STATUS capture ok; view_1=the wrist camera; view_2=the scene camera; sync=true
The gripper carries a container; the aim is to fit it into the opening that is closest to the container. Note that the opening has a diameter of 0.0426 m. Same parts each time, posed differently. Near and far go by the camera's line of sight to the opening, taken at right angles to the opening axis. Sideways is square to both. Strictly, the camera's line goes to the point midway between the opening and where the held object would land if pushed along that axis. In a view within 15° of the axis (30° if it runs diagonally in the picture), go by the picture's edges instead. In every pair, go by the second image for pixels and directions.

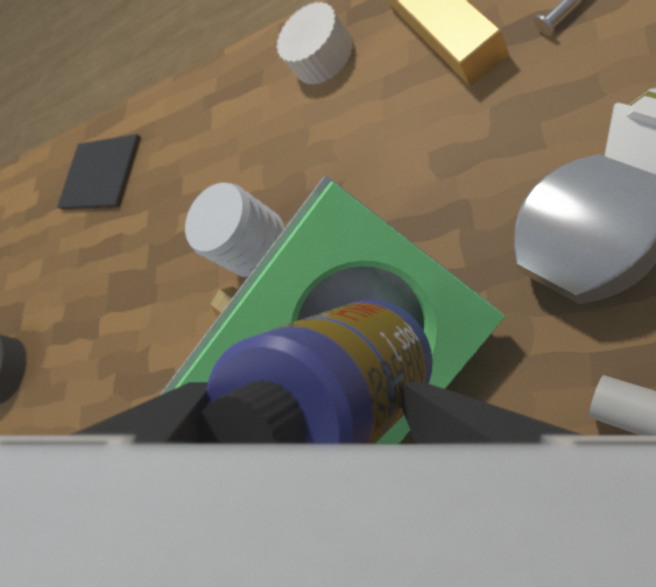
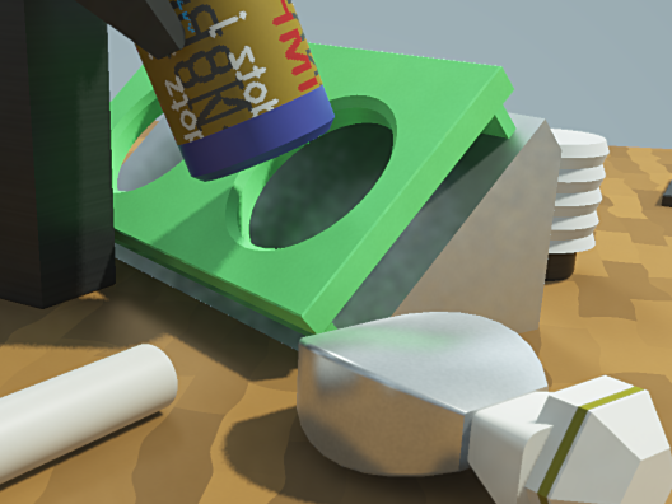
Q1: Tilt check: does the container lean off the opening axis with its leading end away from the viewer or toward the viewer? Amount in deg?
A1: 25° toward

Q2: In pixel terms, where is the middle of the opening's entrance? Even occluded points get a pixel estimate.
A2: (307, 170)

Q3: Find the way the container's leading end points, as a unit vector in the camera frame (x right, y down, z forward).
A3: [0.37, 0.88, 0.30]

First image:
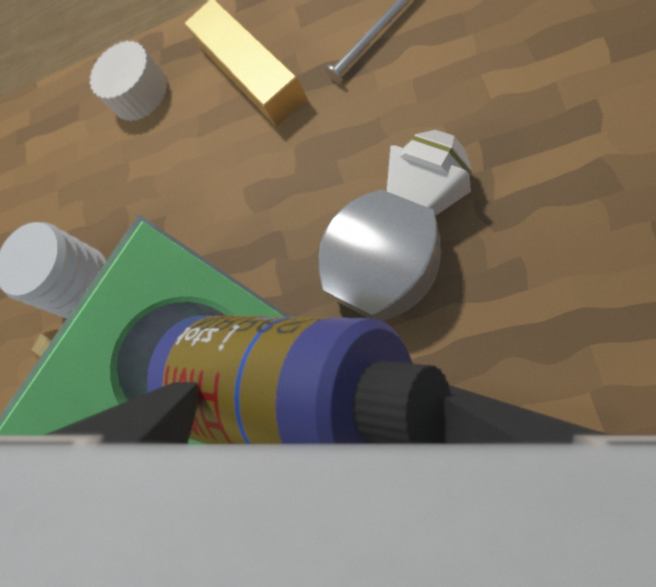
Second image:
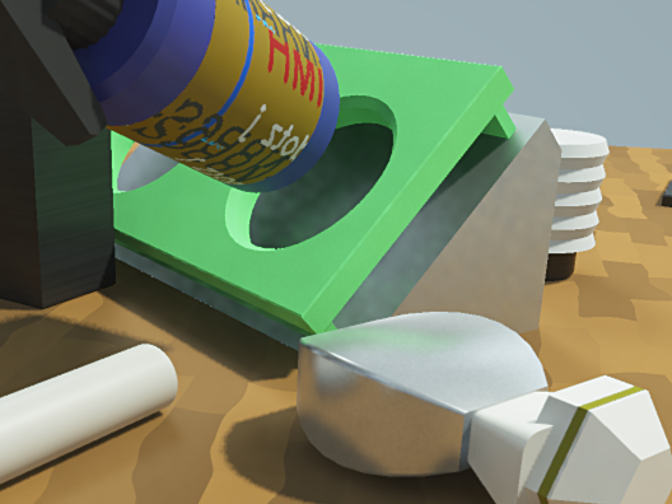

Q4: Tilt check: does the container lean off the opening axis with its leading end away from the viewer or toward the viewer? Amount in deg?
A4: 28° away

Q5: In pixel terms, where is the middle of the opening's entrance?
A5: (307, 170)

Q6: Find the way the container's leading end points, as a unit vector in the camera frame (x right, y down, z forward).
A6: [0.48, 0.08, 0.88]

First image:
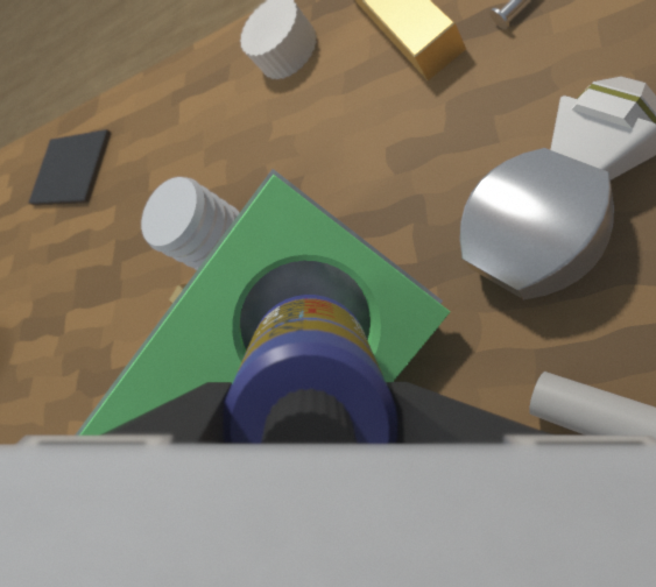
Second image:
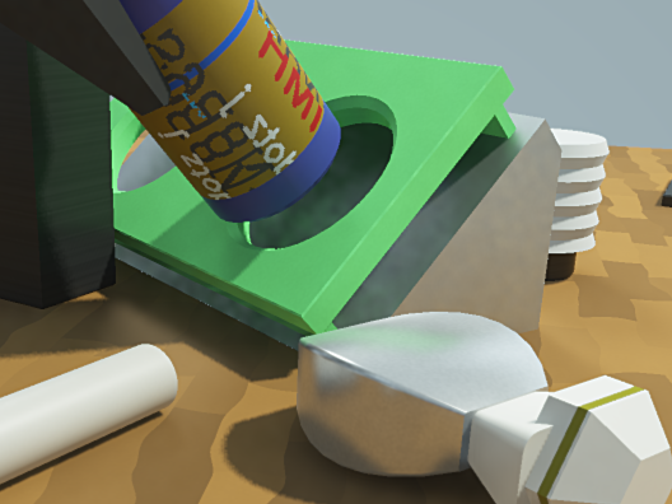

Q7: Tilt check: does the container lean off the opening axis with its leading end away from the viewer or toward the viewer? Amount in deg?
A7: 3° toward

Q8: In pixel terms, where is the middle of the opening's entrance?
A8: (307, 170)

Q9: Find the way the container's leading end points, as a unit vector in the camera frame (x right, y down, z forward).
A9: [0.53, 0.59, 0.62]
